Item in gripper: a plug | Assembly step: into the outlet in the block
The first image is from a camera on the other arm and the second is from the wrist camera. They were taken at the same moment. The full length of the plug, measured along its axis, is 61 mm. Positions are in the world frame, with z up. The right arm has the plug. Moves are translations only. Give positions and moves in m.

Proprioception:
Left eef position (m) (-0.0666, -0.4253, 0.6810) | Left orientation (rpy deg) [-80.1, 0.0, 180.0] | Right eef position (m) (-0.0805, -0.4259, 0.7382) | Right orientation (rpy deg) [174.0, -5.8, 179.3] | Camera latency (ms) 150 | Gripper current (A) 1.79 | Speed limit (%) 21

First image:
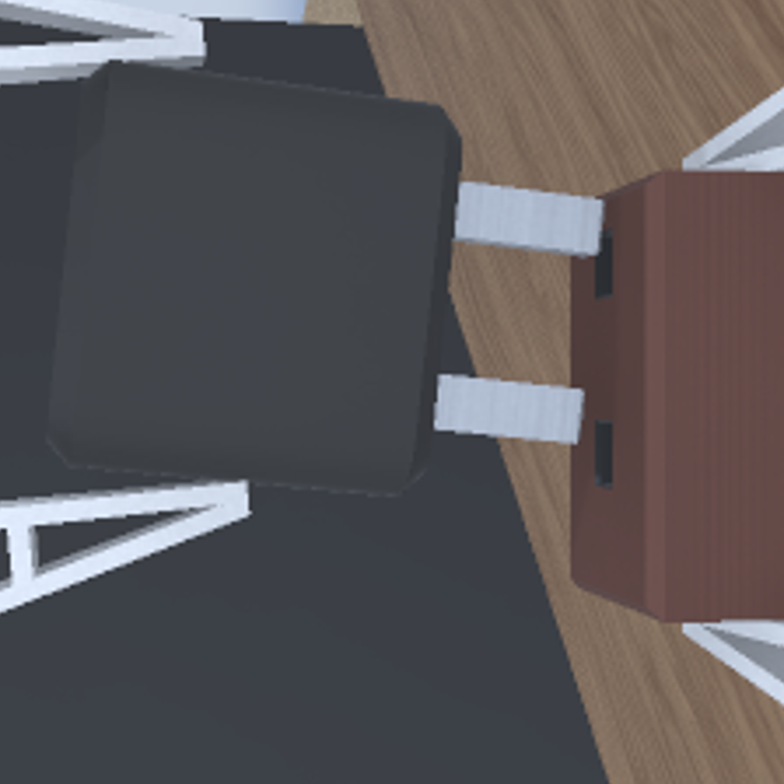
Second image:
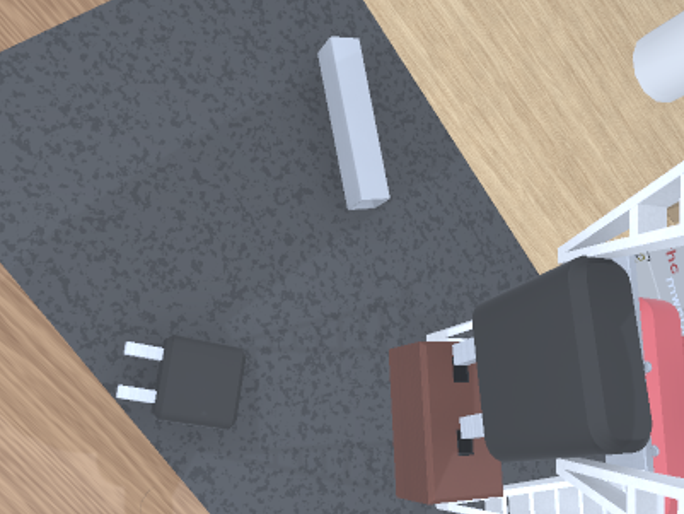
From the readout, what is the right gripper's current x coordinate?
-0.0805
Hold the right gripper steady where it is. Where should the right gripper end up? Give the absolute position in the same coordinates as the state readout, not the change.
(-0.0805, -0.4259, 0.7382)
